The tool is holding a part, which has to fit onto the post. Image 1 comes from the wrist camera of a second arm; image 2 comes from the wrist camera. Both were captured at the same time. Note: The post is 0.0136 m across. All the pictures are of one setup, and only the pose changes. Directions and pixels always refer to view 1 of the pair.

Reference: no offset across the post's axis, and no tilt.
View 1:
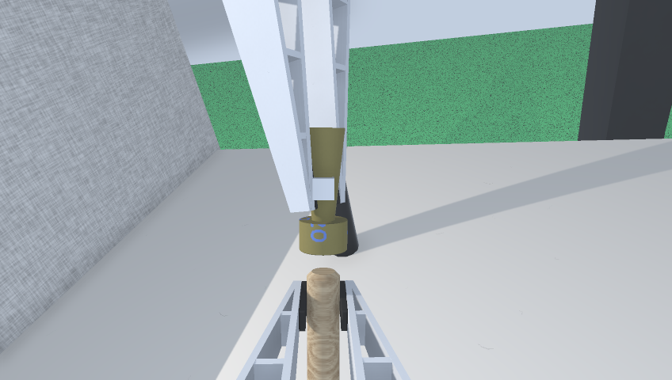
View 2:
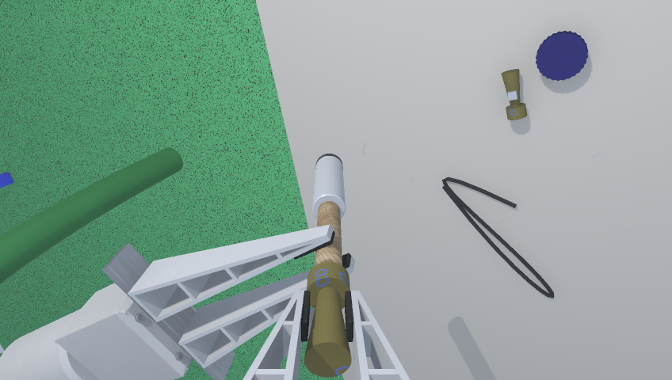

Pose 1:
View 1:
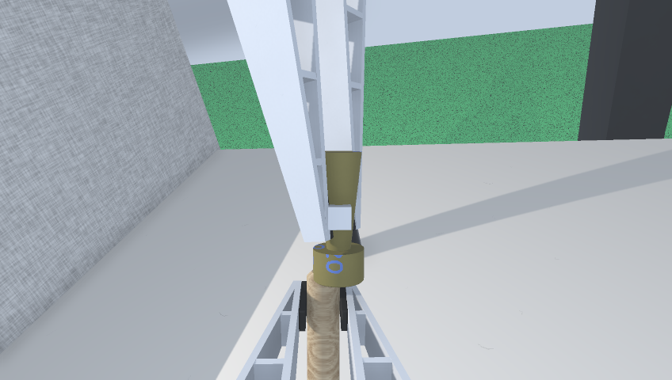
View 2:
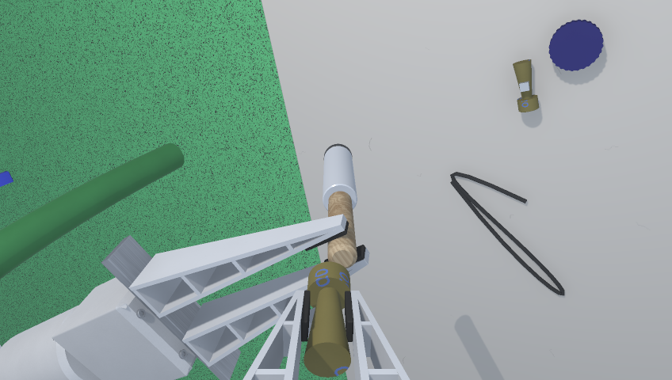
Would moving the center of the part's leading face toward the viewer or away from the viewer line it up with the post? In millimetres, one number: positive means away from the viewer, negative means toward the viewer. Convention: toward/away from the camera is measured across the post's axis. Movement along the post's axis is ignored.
11
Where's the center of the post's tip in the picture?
(323, 271)
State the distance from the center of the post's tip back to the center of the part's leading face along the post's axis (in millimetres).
0 mm

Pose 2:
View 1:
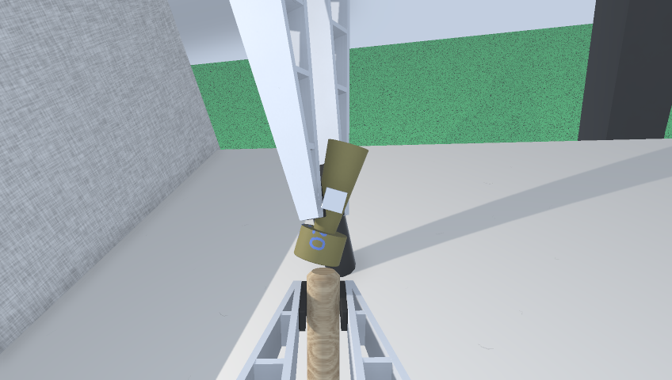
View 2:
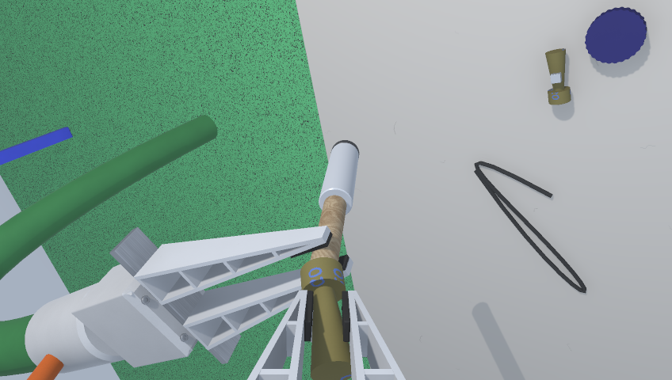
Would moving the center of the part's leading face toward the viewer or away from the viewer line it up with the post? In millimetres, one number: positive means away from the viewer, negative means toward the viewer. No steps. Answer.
-2
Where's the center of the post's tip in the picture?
(323, 271)
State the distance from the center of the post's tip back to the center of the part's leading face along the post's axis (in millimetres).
4 mm
